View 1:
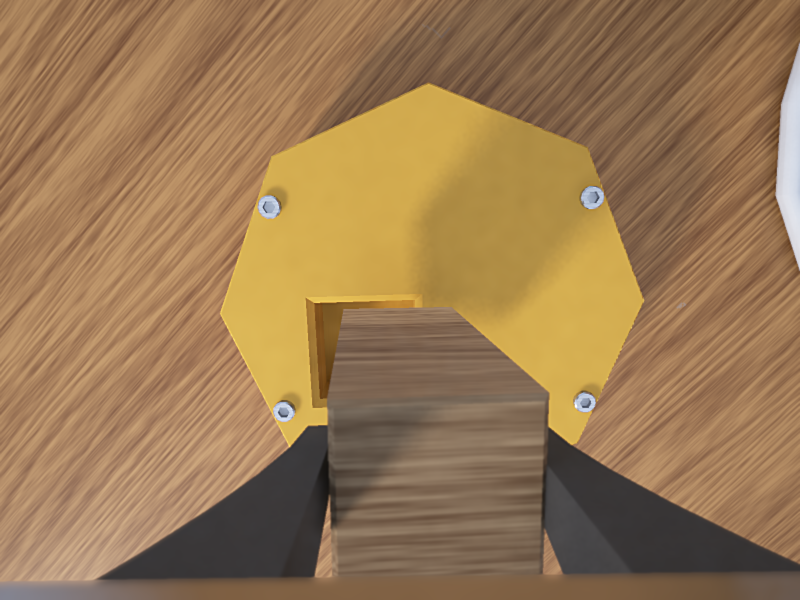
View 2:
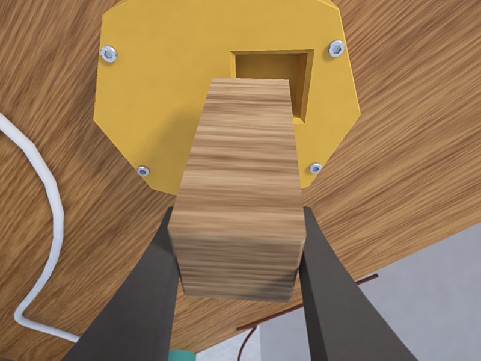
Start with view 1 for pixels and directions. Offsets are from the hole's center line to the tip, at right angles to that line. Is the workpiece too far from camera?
No

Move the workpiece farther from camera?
Yes

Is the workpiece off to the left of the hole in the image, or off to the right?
It's off to the right.

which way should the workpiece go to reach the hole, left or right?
left

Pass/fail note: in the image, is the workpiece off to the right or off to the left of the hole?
Off to the right

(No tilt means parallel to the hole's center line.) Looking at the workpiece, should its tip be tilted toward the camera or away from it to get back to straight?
toward

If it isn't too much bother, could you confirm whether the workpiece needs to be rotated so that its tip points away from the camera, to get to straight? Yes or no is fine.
No

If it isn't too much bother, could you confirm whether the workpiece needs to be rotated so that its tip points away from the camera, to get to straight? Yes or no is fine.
No

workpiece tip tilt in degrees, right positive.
-3.6
